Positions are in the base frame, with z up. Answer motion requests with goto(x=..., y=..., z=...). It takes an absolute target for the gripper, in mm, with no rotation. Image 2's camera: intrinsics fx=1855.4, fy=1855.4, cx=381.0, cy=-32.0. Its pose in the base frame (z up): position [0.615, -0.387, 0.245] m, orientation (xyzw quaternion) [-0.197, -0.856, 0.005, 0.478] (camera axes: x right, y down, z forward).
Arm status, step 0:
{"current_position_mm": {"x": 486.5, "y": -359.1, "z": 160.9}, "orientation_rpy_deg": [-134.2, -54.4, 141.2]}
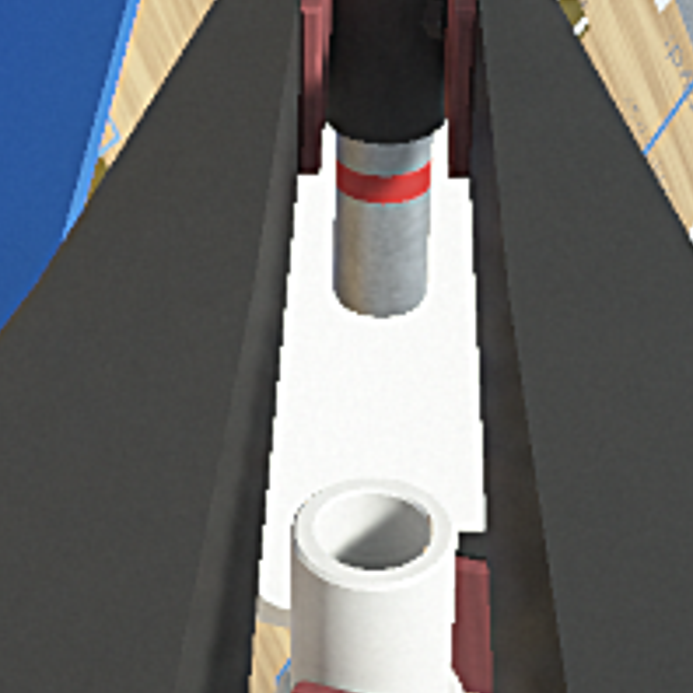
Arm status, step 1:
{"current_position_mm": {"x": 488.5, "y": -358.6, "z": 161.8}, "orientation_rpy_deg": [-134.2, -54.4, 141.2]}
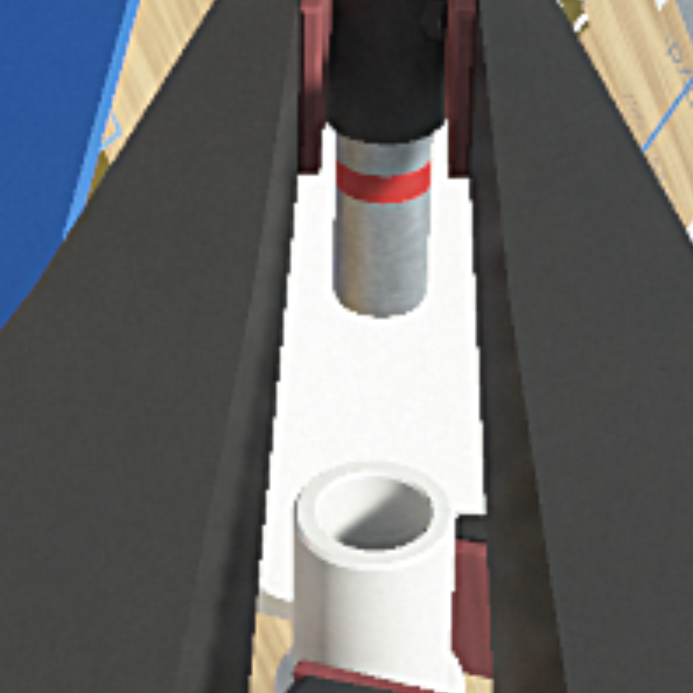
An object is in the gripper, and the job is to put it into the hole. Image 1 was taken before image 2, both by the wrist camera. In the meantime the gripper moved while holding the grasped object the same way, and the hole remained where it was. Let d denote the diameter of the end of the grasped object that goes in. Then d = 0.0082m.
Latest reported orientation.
[-134.2, -54.4, 141.2]

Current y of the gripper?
-358.6

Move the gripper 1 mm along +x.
goto(x=489.5, y=-358.6, z=161.8)

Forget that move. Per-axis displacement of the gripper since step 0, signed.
{"x": 2.0, "y": 0.5, "z": 0.9}
